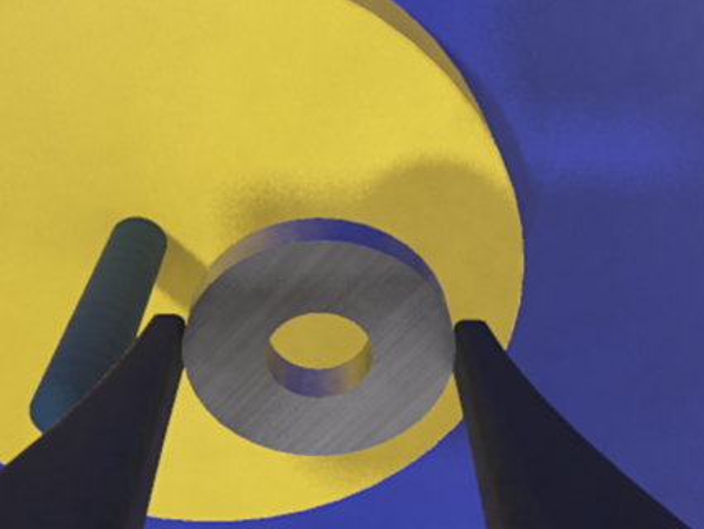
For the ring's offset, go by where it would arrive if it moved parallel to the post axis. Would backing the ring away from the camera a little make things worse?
No
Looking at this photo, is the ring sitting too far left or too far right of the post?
It's sitting too far right.
